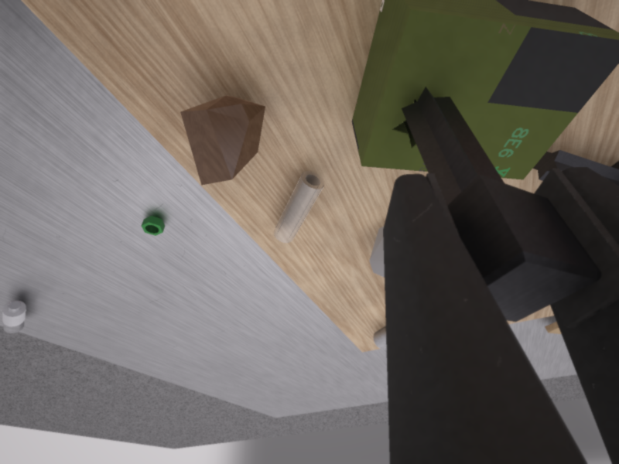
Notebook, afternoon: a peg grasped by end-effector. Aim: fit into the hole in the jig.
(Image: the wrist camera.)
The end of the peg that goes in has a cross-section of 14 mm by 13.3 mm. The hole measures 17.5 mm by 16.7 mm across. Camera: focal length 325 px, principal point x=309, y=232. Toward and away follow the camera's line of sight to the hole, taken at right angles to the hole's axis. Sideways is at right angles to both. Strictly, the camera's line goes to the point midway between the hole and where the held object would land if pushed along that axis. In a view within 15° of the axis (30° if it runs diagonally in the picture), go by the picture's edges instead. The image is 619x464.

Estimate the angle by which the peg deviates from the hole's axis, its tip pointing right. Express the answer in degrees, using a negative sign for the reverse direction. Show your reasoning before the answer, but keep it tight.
Tip at x=425, y=109
50 mm back along its center line: x=490, y=238
If it were straight, that would be at x=490, y=238
The difference has a component of 0.0 px left
At about 5.55 px/mm, that's 0.0 / 5.55 = 0.0 mm
Its tail end leans asin(0.0 / 50) = 0° that way
So: 0
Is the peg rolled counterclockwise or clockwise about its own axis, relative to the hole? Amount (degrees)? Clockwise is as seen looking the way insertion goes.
14° clockwise
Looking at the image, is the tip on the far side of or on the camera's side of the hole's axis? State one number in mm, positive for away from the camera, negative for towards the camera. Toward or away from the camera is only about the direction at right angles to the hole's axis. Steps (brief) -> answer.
Tip at x=425, y=109, hole at x=422, y=124
Gap along the axis ≈ 1.6 mm
Pushed straight in, it lands at x=423, y=106
Its miss has a component of 14.4 px towards the camera
Scale that way ≈ 2.63 px/mm
Offset = 14.4 / 2.63 = 5.5 mm
So: -5.5
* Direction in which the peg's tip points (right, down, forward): [-0.04, -0.76, 0.64]
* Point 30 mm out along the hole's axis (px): x=452, y=187
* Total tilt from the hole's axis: 0°
